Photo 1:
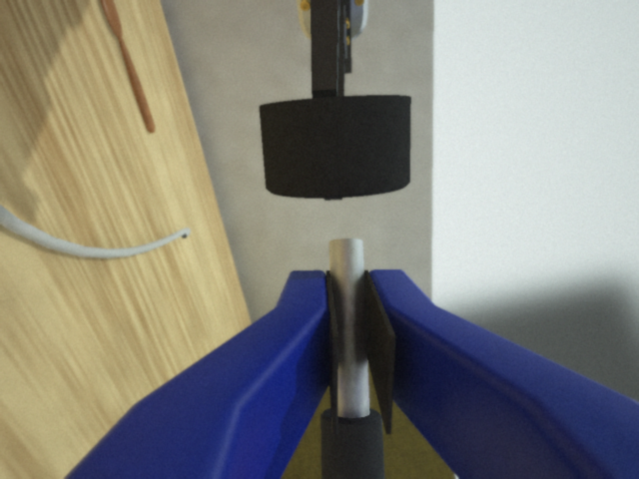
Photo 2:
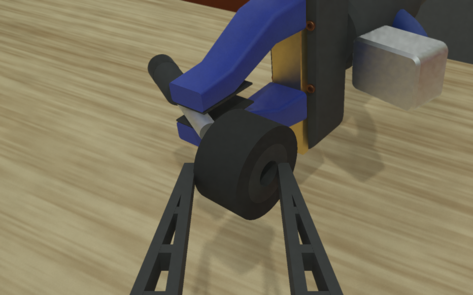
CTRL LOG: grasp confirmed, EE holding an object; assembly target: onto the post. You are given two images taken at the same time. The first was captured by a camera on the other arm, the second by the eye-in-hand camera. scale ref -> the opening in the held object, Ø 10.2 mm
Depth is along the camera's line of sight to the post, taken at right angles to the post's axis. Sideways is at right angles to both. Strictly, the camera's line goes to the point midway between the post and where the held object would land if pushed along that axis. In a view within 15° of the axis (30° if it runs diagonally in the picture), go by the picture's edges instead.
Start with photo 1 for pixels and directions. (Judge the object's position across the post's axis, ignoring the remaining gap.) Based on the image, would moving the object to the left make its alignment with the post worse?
Yes
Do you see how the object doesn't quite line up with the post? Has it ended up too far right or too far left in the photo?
It's ended up too far left.
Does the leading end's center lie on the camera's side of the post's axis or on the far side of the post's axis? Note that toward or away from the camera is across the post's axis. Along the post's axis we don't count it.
Camera's side
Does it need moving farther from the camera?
Yes.
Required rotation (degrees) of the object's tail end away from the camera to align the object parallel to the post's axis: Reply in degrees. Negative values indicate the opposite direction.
+27
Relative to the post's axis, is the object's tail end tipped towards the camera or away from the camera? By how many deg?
27 degrees towards
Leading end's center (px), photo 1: (337, 186)
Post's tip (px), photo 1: (345, 241)
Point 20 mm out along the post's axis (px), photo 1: (343, 166)
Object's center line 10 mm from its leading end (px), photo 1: (335, 146)
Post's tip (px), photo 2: (209, 132)
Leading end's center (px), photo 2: (225, 153)
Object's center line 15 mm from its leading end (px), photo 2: (256, 168)
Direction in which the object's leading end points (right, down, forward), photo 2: [-0.76, -0.34, 0.55]
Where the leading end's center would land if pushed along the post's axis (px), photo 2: (212, 135)
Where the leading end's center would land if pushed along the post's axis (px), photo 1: (338, 240)
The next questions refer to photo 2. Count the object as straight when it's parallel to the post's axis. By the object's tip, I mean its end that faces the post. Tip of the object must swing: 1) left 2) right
2
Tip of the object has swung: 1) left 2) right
1
